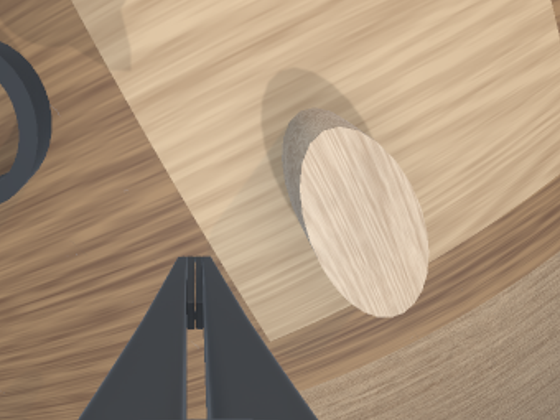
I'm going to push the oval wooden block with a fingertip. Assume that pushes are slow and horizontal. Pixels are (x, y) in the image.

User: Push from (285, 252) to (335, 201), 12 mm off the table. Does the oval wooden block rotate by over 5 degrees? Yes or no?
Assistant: Yes
